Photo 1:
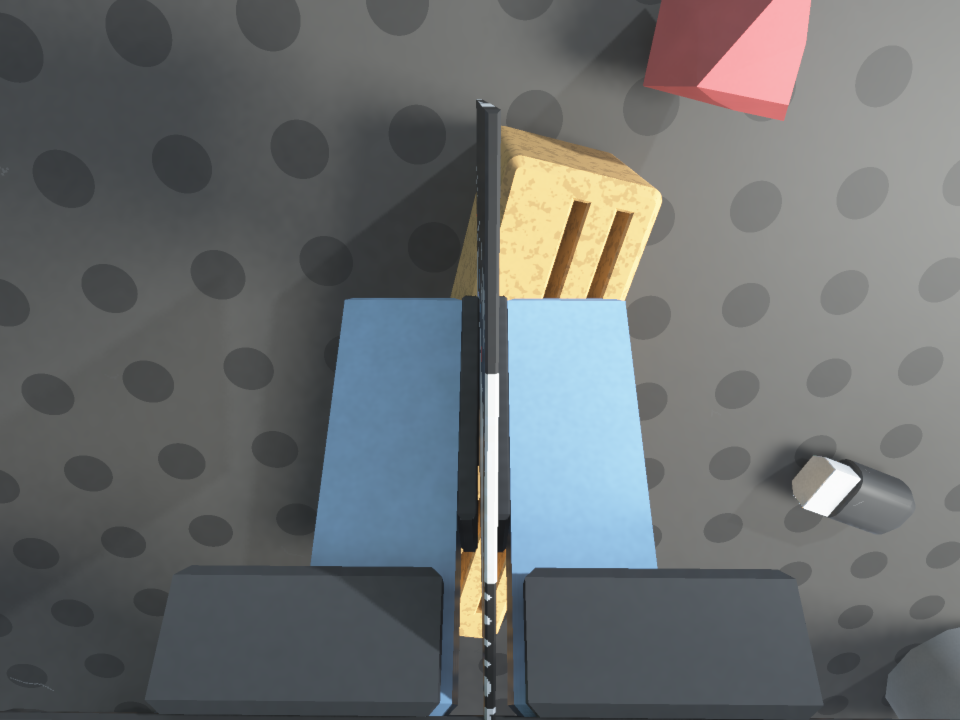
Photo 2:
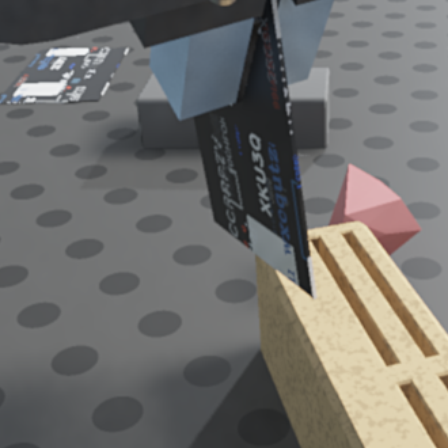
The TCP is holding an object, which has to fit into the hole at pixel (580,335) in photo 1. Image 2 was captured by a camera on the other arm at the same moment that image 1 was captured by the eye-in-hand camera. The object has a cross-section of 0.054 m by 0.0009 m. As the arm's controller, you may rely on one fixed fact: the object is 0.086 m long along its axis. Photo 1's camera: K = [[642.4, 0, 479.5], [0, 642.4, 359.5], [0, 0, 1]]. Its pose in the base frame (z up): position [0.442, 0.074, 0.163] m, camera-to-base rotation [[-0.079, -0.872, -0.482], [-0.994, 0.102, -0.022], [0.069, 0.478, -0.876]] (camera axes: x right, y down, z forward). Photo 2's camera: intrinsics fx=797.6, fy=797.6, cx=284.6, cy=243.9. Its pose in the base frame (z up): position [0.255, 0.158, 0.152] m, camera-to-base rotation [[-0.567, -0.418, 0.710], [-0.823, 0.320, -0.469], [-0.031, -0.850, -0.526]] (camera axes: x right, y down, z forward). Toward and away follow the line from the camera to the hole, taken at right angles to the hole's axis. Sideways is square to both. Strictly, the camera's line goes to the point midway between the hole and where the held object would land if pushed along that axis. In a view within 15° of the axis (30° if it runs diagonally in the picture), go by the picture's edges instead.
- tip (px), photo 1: (479, 248)
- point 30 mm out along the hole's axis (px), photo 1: (614, 409)
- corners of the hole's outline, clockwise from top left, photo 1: (617, 211), (630, 214), (549, 438), (538, 436)
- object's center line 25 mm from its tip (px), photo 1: (480, 283)
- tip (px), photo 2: (260, 256)
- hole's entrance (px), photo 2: (383, 286)
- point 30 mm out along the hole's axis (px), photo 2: (387, 178)
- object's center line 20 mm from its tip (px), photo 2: (247, 184)
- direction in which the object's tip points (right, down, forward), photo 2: [0.13, 0.87, 0.47]
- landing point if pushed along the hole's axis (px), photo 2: (261, 271)
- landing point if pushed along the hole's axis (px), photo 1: (477, 240)

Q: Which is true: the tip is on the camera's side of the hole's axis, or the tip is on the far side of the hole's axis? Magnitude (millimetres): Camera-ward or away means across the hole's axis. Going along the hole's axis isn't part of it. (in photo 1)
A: 28.5 mm to the camera's side

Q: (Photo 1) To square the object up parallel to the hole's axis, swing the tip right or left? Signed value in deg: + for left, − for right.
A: +1

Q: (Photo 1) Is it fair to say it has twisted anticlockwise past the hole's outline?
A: Yes

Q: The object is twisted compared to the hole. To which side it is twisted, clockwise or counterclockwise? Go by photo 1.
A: Counterclockwise

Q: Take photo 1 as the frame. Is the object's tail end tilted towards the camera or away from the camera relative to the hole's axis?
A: towards

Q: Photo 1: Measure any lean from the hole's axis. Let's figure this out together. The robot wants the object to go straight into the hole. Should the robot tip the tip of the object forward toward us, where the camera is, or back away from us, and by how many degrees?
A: Forward toward us, 7 degrees.

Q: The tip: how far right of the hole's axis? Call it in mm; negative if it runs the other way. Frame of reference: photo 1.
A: -13.5

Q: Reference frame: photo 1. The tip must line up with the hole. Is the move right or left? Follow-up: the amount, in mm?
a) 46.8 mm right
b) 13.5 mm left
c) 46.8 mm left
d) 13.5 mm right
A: d

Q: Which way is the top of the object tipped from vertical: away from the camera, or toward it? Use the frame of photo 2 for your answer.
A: away

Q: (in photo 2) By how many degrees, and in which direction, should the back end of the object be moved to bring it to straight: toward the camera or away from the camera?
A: 3°, toward the camera
